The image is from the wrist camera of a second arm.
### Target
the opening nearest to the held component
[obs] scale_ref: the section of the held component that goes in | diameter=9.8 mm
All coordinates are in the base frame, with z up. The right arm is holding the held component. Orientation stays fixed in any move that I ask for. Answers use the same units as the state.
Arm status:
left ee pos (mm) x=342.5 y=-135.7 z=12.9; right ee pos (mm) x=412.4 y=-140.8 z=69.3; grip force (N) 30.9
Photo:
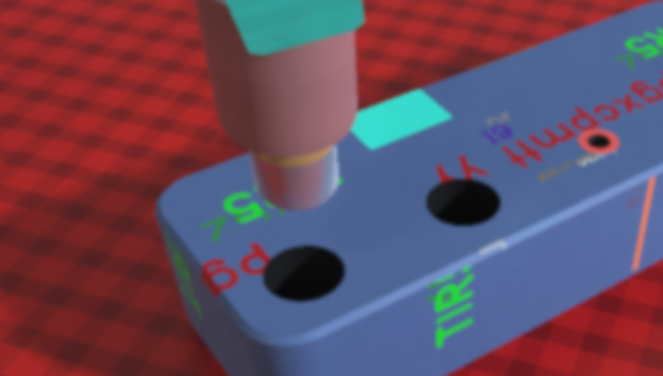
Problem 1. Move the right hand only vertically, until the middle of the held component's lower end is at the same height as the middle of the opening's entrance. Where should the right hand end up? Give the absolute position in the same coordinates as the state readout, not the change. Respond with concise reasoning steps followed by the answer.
Now at x=412.4 y=-140.8 z=69.3
Move by x=0.0 y=0.0 z=-17.8
x: 412.4 + 0.0 = 412.4
y: -140.8 + 0.0 = -140.8
z: 69.3 - 17.8 = 51.5
=> x=412.4 y=-140.8 z=51.5
